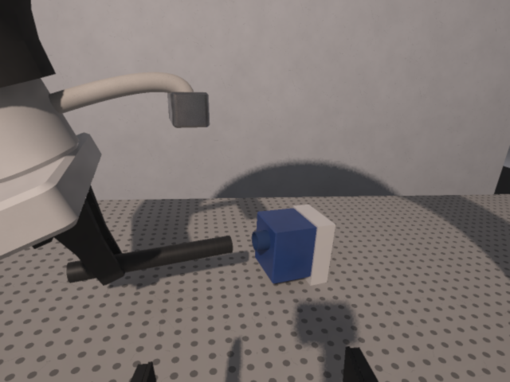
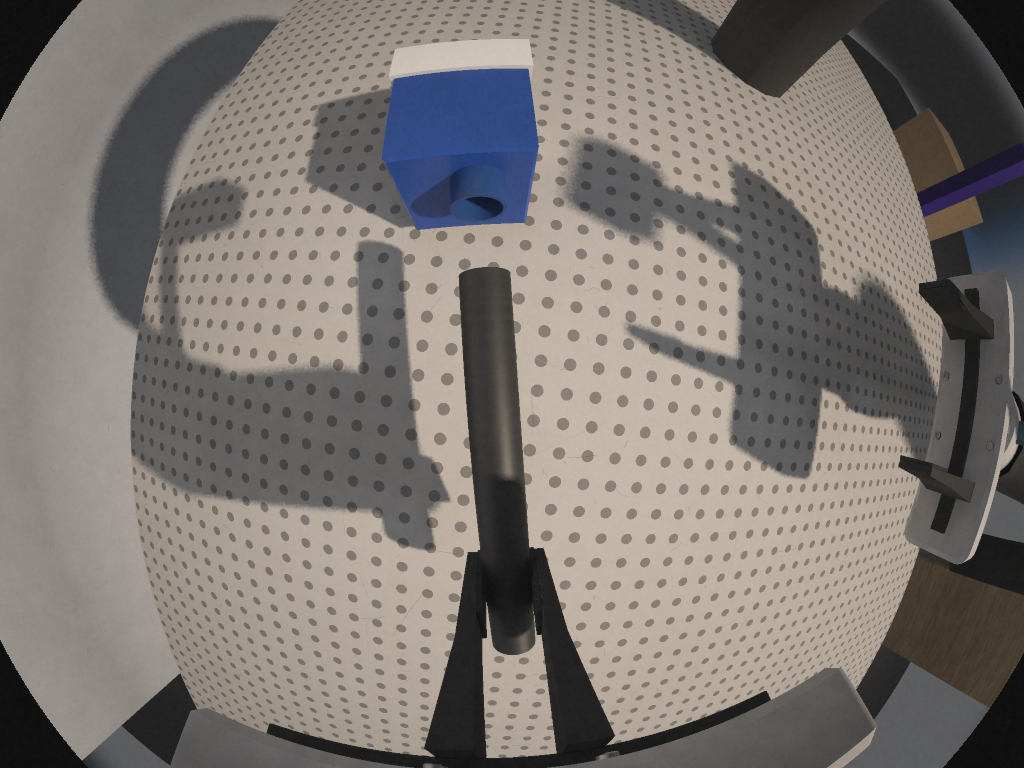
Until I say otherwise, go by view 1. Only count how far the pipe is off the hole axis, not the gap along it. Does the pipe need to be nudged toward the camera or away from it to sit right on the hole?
Away from it
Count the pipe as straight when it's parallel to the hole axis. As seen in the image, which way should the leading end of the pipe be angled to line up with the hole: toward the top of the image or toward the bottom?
bottom
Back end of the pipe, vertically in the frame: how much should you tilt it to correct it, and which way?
2°, up
